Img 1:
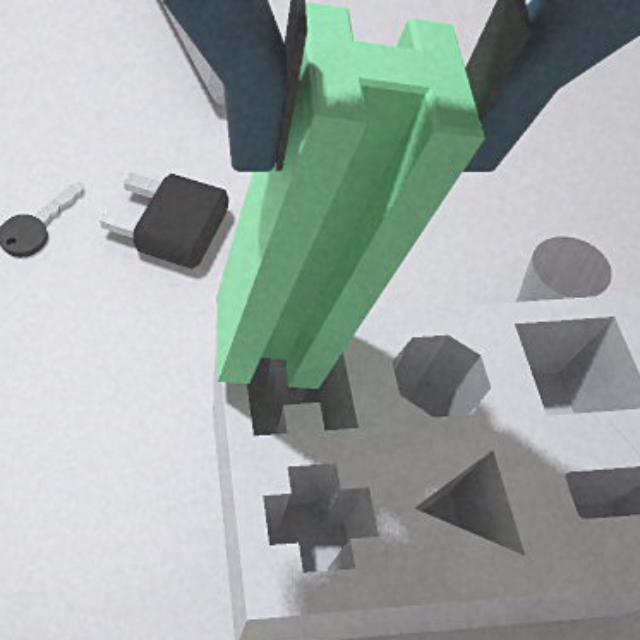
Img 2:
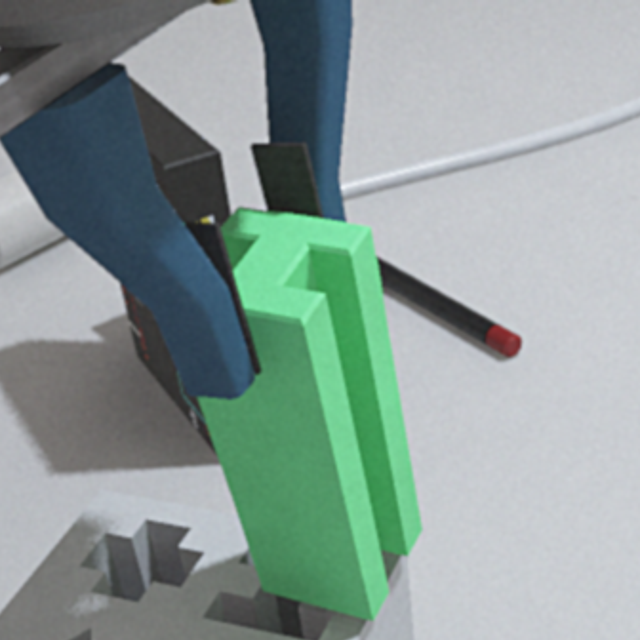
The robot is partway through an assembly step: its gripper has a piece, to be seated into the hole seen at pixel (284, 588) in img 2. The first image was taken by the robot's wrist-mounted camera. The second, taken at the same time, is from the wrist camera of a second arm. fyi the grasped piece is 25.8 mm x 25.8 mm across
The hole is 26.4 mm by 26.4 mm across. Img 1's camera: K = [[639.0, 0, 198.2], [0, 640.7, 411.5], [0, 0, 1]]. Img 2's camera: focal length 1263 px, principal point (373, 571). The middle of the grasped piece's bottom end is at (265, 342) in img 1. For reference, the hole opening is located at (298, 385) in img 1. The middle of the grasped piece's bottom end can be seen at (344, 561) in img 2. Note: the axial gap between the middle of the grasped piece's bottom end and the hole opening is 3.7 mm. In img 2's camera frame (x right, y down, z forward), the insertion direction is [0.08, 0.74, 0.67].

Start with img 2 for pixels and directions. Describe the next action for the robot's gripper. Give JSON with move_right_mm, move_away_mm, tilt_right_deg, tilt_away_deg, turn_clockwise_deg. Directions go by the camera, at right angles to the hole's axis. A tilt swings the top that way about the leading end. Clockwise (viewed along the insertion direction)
{"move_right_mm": -13.4, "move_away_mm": -1.2, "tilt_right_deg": 5, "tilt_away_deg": 8, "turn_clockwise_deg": -5}
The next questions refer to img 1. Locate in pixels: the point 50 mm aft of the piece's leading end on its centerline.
(328, 202)
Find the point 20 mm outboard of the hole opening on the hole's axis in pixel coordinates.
(309, 343)
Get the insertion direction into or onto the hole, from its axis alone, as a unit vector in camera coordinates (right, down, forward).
[0.01, 0.44, 0.90]
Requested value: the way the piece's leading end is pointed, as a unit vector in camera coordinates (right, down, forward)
[-0.15, 0.44, 0.89]
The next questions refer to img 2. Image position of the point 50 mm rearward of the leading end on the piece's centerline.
(300, 388)
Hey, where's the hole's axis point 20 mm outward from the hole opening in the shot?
(271, 516)
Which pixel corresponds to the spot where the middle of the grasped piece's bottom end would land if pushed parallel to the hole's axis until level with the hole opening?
(345, 574)
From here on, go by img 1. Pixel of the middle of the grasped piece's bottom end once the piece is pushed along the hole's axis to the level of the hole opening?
(264, 350)
